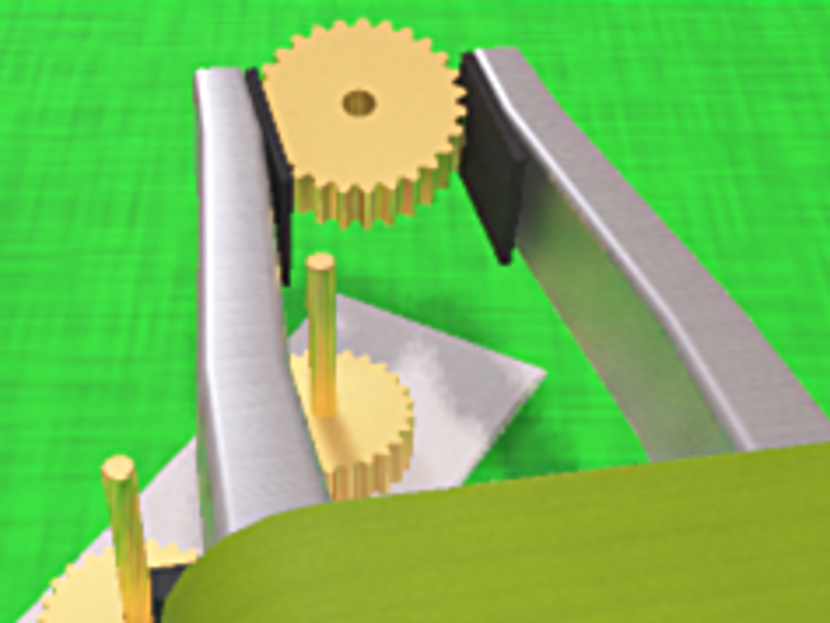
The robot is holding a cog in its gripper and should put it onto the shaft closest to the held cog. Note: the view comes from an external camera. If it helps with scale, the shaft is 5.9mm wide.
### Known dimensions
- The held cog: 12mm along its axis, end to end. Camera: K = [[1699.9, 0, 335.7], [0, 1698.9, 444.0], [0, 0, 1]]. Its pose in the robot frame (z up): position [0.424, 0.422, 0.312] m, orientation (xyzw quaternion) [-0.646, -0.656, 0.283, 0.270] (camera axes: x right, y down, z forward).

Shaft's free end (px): (320, 261)
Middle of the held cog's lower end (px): (359, 142)
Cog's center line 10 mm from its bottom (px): (359, 110)
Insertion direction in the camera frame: [0.01, 0.72, 0.69]
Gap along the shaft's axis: 27 mm
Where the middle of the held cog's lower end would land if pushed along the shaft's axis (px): (359, 253)
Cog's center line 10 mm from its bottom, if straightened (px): (359, 97)
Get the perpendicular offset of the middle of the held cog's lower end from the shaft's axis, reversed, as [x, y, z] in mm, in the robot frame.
[2.7, -7.8, 0.0]
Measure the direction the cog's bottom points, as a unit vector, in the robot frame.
[-0.35, 0.00, -0.94]
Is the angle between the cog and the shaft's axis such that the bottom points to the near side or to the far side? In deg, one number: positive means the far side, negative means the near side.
+20
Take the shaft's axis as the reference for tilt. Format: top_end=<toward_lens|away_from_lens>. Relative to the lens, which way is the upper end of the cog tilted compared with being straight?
top_end=toward_lens
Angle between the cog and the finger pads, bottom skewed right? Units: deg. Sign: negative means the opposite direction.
+7
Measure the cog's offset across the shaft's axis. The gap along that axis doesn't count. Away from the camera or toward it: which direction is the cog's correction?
Toward the camera.
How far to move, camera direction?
2 mm toward the camera.
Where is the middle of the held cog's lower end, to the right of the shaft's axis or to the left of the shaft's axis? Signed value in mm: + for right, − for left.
+8
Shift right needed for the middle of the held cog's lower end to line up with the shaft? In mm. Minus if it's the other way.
-8
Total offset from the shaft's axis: 8 mm
